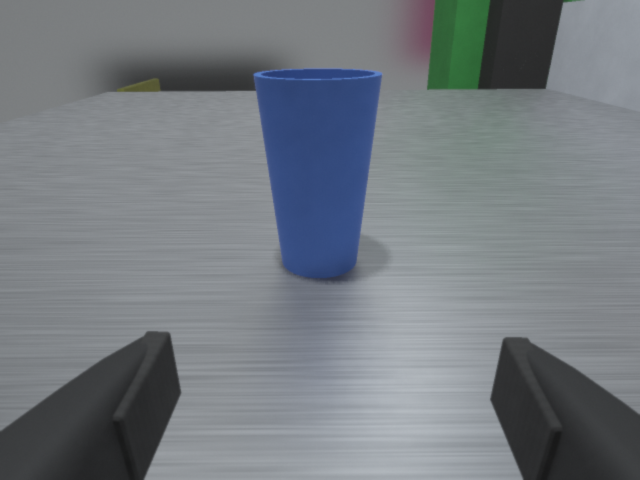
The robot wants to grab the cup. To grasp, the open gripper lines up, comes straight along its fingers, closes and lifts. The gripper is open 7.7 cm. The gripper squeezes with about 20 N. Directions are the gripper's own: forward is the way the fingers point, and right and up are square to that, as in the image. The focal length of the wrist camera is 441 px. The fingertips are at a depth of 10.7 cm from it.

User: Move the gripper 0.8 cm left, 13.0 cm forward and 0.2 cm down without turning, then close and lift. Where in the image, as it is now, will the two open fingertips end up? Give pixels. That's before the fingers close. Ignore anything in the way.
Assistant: [244, 194] and [395, 195]

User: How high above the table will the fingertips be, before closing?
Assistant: 5.0 cm

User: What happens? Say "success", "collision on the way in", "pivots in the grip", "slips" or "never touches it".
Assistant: slips
